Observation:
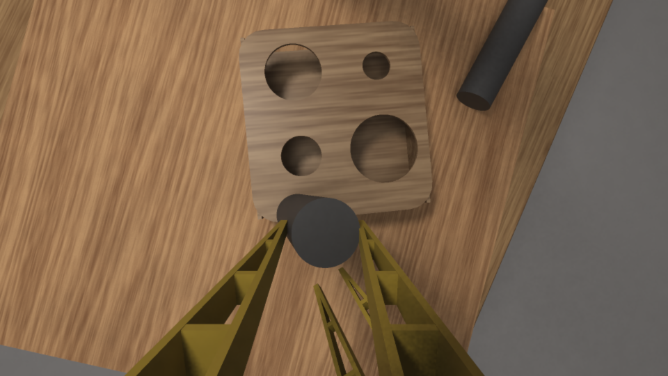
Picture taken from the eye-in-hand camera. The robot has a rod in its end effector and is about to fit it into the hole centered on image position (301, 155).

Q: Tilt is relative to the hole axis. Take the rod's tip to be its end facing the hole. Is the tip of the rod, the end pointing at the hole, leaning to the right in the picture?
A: No
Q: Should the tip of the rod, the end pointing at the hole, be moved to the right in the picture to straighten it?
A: Yes
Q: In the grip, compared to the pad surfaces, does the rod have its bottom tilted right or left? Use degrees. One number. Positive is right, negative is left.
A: -13
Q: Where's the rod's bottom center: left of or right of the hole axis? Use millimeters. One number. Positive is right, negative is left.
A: -3
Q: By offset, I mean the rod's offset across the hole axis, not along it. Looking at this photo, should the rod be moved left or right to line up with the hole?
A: It should be moved right.
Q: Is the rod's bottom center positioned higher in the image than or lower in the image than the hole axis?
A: Lower
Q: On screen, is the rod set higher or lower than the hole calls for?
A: lower
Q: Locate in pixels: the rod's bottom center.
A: (297, 214)
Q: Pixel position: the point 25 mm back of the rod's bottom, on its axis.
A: (301, 217)
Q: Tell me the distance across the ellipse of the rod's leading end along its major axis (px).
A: 42 px
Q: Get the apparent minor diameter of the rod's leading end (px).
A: 41 px
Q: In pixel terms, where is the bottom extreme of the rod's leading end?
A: (297, 235)
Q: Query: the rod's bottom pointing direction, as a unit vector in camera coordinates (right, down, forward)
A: [-0.22, 0.00, 0.98]
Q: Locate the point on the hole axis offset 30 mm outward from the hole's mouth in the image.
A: (299, 152)
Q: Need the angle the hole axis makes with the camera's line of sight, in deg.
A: 5 degrees
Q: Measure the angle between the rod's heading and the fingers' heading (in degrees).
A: 19 degrees
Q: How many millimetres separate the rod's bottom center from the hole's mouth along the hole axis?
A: Hard to tell from nearly end-on: probably 0 to 17 mm. A side view would help.
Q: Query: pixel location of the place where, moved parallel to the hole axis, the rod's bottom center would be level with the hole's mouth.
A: (297, 213)
